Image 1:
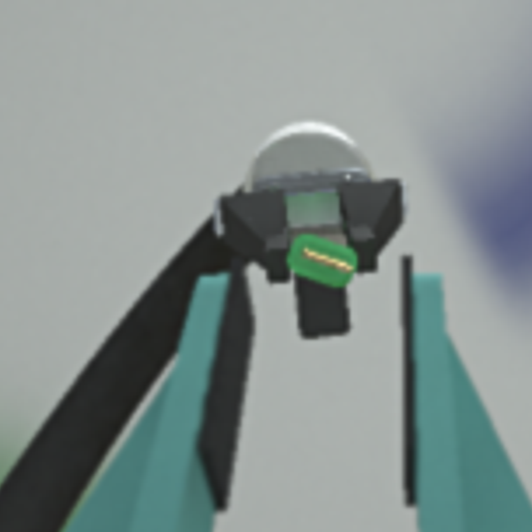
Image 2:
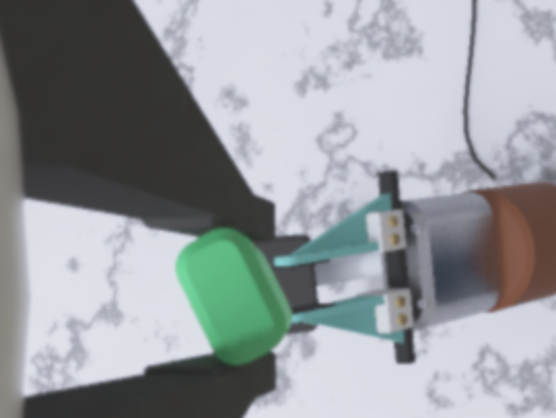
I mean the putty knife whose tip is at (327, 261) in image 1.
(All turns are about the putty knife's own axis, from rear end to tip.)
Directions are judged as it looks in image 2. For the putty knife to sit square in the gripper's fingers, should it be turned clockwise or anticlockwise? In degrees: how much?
26° clockwise
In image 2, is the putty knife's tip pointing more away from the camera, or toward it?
away
